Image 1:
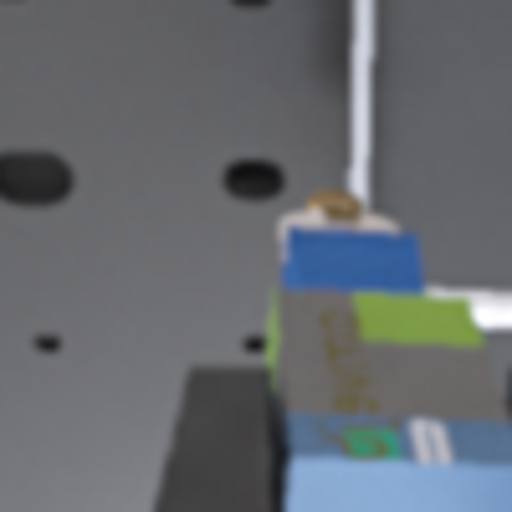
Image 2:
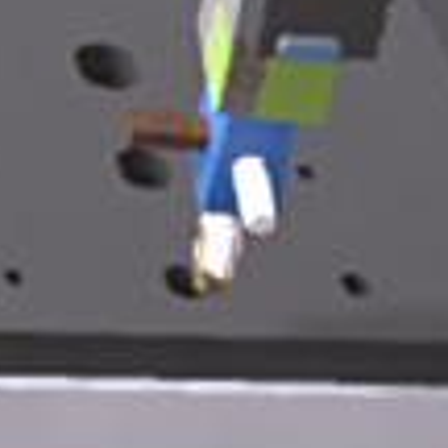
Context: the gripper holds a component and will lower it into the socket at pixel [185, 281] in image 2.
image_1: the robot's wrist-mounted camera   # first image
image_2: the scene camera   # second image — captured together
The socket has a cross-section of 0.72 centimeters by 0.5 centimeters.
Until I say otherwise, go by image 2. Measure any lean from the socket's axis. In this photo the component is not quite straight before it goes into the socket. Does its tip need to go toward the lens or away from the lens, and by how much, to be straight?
Toward the lens, 4°

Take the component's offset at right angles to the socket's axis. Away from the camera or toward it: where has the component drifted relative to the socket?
Toward it

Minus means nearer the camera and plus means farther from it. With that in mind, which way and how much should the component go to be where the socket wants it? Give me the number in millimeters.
+9 mm

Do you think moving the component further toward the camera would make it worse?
Yes

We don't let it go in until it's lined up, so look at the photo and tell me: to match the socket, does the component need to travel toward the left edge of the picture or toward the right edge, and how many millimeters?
Toward the left edge, 3 mm

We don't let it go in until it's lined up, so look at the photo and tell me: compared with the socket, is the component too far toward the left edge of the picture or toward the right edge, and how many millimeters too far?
Toward the right edge, 3 mm

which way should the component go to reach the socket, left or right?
left

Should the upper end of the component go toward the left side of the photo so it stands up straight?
Yes
